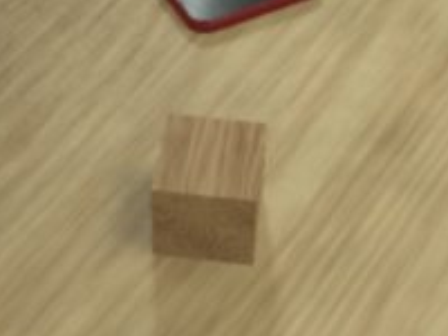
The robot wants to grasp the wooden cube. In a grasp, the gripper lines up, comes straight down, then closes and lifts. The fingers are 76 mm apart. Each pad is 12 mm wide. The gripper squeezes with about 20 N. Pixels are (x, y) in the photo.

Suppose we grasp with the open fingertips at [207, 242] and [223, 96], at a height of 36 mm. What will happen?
It's held firmly, and lifts cleanly.
